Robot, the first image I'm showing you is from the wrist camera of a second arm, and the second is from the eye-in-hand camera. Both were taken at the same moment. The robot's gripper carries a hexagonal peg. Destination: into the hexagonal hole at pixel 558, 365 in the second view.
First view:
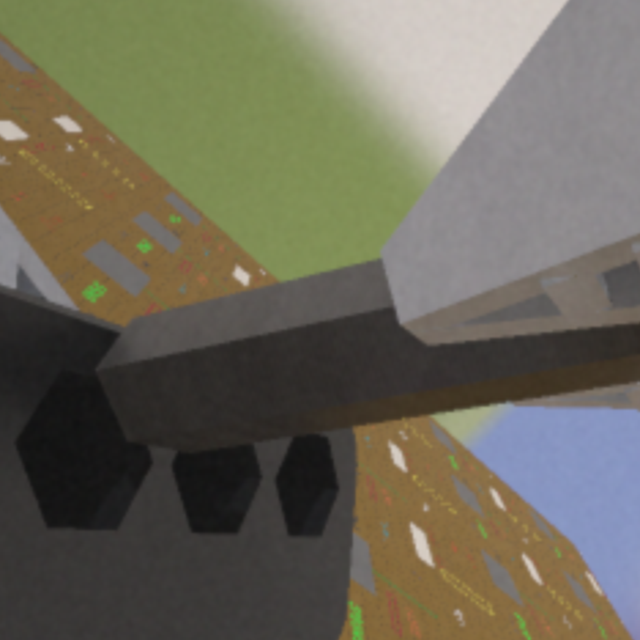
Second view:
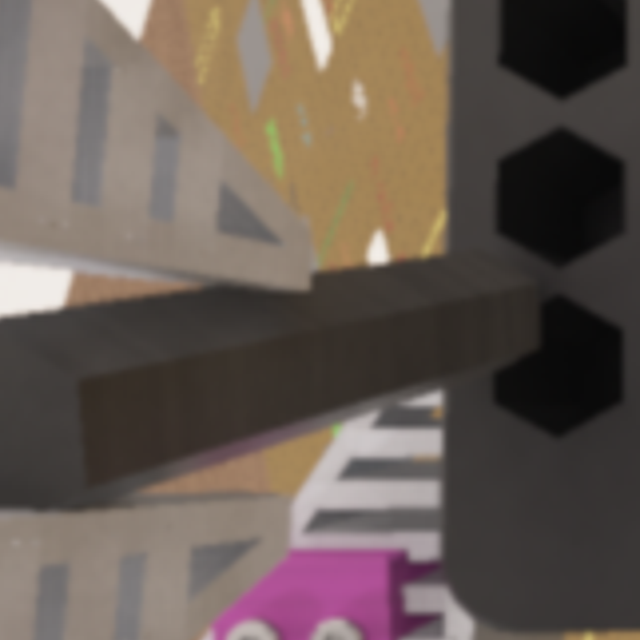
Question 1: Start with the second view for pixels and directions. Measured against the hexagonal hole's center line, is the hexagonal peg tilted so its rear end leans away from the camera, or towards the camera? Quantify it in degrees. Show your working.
Tip at (483, 312)
30 mm back along its center line: (266, 363)
If it were straight, that would be at (312, 276)
The difference has a component of 34.3 px away from the camera
At about 14.36 px/mm, that's 34.3 / 14.36 = 2.4 mm
Its rear end leans asin(2.4 / 30) = 5° that way, so its tip points towards the camera
Answer: 5° away
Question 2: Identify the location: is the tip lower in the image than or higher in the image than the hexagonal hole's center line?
higher
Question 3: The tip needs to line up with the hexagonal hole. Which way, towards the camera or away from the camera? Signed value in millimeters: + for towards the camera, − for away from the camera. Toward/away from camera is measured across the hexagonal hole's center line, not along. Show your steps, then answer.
The second view: tip at (483, 312), hexagonal hole at (558, 365)
The first view: tip at (161, 387), hexagonal hole at (90, 453)
Let g be the gap along the axis, d the offset away from the second view's camera, and s the offset downward in the second view
s ≈ -3.8 mm
In the second view it looks 7.3 mm out along the axis: 0.33 g + 0.94 d + 0.04 s = 7.3
In the first view it looks 5.2 mm out along the axis: 0.74 g + 0.18 d - 0.65 s = 5.2
Solving: g = 1.9 mm, d = 7.3 mm
Answer: 7.3
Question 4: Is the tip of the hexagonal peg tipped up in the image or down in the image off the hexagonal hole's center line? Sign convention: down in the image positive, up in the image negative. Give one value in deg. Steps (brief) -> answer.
Tip at (483, 312)
30 mm back along its center line: (266, 363)
If it were straight, that would be at (312, 276)
The difference has a component of 93.9 px down in the image
At about 13.95 px/mm, that's 93.9 / 13.95 = 6.7 mm
Its rear end leans asin(6.7 / 30) = 13° that way, so its tip points up in the image
Answer: -13
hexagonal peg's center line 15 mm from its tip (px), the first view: (295, 360)
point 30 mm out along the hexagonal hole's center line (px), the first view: (437, 463)
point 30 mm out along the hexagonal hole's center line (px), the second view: (416, 348)
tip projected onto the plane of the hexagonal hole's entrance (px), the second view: (491, 314)
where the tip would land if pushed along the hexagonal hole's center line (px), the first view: (142, 387)
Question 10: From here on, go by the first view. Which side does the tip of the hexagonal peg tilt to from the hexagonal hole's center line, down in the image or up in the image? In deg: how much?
8° down
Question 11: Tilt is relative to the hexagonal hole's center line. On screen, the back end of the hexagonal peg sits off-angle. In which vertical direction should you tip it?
Down
